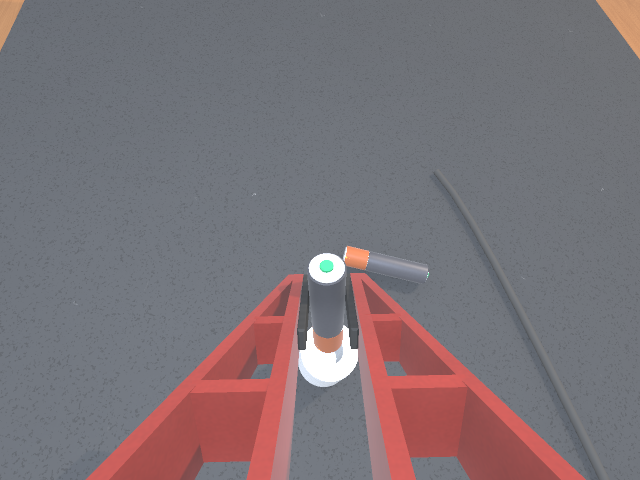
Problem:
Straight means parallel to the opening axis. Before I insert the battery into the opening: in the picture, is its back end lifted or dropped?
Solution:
Lifted

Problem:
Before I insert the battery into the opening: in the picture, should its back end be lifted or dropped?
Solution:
Dropped

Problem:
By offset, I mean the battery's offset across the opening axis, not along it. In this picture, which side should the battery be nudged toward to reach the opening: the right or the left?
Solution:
It should be nudged toward the right.

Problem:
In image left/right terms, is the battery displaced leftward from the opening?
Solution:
Yes

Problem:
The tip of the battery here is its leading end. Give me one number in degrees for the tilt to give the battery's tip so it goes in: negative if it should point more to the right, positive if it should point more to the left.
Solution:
+7.3°

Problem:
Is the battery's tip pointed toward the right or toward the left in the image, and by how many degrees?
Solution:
Toward the right, 7.3°

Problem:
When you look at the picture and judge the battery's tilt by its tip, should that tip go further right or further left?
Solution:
The tip should go further left.
